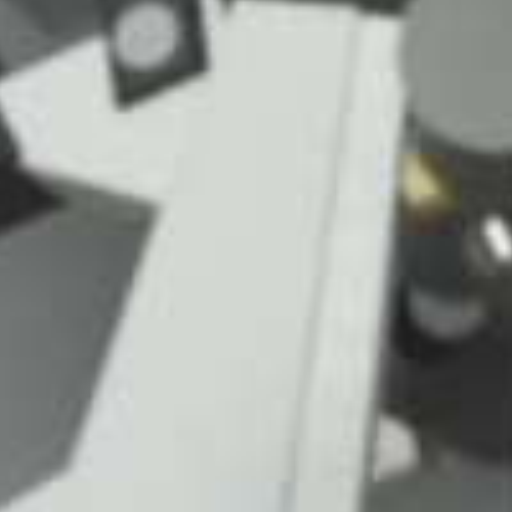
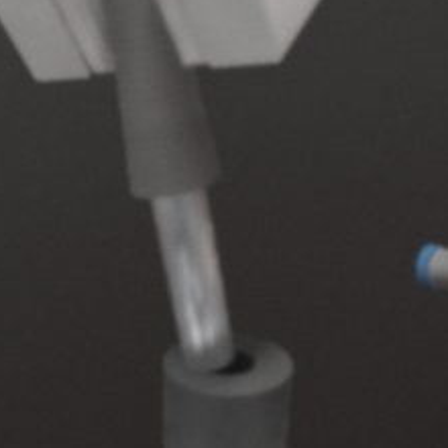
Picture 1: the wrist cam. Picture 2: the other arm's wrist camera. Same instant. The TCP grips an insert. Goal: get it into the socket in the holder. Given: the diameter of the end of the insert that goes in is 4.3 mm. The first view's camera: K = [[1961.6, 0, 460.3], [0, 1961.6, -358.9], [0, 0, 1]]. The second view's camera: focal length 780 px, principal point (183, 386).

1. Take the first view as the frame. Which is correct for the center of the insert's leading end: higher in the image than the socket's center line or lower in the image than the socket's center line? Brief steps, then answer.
Leading end at (449, 296), socket at (428, 318)
Gap along the axis ≈ 0.5 mm
Pushed straight in, it lands at (450, 298)
Its miss has a component of 19.6 px toward the top of the picture
Scale that way ≈ 19.37 px/mm
Offset = 19.6 / 19.37 = 1.0 mm
So: Higher

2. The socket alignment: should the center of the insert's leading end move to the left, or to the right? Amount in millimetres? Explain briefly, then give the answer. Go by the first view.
Leading end at (449, 296), socket at (428, 318)
Gap along the axis ≈ 0.5 mm
Pushed straight in, it lands at (450, 298)
Its miss has a component of 22.6 px to the right
Scale that way ≈ 18.31 px/mm
Offset = 22.6 / 18.31 = 1.2 mm
So: Left, 1.2 mm

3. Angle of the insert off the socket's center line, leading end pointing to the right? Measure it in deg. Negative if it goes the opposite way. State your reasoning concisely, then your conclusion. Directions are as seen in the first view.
Leading end at (449, 296)
30 mm back along its center line: (477, 141)
If it were straight, that would be at (347, 194)
The difference has a component of 127.6 px to the right
At about 24.4 px/mm, that's 127.6 / 24.4 = 5.2 mm
Its tail end leans asin(5.2 / 30) = 10° that way, so its leading end points to the left
So: -10

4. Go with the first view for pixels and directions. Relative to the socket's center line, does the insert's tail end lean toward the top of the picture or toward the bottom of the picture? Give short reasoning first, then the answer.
Leading end at (449, 296)
30 mm back along its center line: (477, 141)
If it were straight, that would be at (347, 194)
The difference has a component of 52.2 px toward the top of the picture
At about 25.09 px/mm, that's 52.2 / 25.09 = 2.1 mm
Its tail end leans asin(2.1 / 30) = 4° that way, so its leading end points toward the bottom of the picture
So: Up
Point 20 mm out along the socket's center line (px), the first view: (362, 261)
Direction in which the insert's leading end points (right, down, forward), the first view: [-0.04, 0.50, 0.87]
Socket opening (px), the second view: (227, 362)
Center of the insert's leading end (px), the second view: (209, 359)
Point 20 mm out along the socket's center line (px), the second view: (236, 122)
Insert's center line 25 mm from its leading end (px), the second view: (149, 47)
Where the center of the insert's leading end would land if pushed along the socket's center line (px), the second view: (209, 364)
